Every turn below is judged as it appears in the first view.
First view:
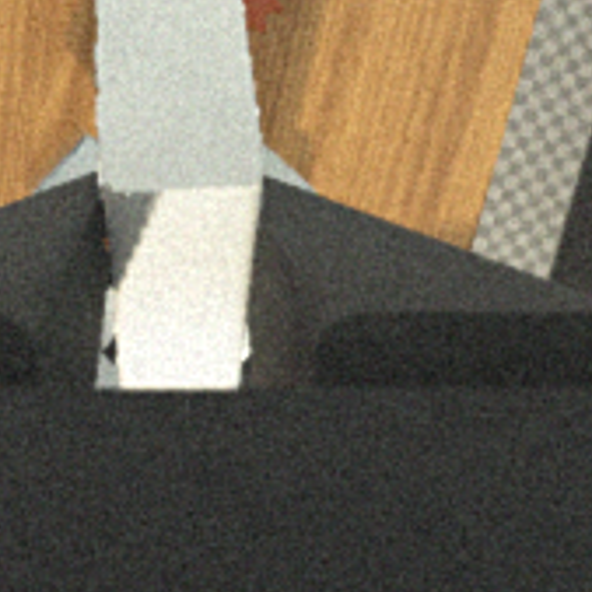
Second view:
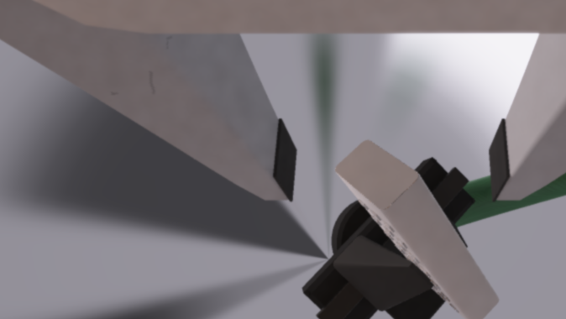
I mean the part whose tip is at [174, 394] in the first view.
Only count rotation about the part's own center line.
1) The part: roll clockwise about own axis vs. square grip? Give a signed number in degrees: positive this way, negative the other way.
-3.5

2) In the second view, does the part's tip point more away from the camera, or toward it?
toward

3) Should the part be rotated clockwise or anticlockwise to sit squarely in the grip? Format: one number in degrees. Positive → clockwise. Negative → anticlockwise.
3.5
